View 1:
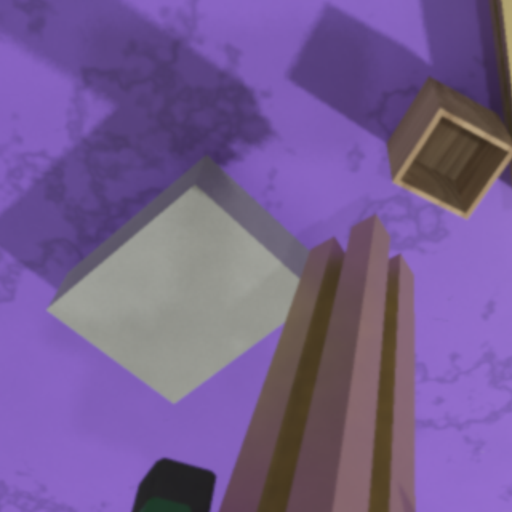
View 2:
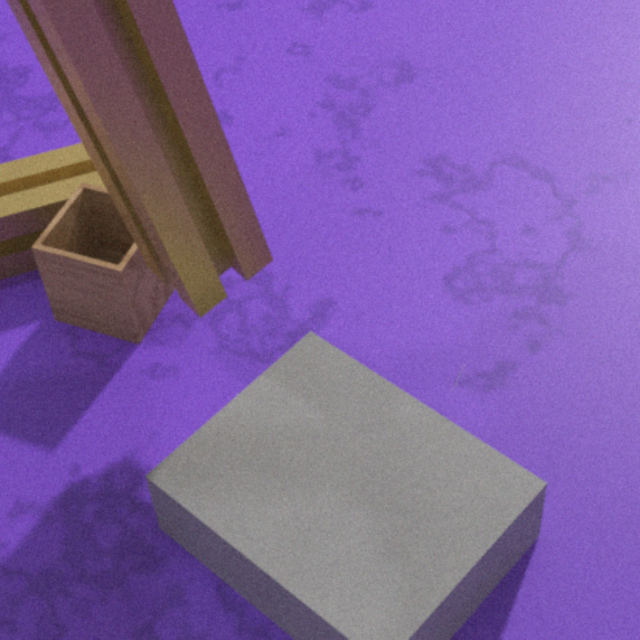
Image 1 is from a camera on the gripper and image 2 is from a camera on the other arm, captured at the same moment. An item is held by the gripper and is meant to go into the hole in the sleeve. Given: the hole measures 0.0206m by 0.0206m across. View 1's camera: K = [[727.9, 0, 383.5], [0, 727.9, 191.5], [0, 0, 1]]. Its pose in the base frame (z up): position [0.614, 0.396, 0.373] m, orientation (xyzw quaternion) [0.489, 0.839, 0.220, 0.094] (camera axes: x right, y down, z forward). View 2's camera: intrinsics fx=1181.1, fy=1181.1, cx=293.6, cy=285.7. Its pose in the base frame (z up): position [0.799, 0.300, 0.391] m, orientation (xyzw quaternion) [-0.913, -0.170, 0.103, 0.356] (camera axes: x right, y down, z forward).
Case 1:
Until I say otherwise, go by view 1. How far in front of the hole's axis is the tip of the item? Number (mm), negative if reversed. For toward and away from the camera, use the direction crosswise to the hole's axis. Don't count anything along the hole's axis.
-19.8
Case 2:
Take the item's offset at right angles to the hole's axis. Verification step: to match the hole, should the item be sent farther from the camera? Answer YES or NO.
NO
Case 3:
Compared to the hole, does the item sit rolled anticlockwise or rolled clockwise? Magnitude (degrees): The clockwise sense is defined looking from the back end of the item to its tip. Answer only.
29 degrees clockwise
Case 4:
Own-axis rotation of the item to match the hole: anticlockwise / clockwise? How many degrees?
29 degrees anticlockwise
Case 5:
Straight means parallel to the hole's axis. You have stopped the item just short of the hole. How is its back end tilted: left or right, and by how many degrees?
Left, 4°
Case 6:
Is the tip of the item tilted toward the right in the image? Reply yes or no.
yes
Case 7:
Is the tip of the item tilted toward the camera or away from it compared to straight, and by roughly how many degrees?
Away from the camera, 10°
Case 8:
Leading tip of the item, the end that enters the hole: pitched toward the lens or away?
Away
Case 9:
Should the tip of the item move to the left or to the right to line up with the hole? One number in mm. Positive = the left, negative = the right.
-27.8
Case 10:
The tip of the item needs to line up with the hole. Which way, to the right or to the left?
right
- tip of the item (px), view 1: (362, 262)
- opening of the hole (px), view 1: (454, 166)
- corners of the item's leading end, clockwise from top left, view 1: (310, 249), (375, 213), (414, 275), (350, 308)
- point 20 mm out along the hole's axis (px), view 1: (466, 203)
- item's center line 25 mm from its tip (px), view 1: (355, 305)
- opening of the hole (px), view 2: (100, 224)
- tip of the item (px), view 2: (210, 263)
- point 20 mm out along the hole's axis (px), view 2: (83, 159)
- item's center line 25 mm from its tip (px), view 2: (175, 188)
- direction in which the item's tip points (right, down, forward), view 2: [0.22, 0.58, 0.78]
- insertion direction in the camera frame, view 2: [0.07, 0.69, 0.73]
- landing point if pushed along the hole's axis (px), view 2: (213, 284)
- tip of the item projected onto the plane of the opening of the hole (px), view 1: (362, 249)
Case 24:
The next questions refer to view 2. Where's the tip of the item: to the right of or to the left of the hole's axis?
right
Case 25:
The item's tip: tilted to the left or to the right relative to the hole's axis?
right
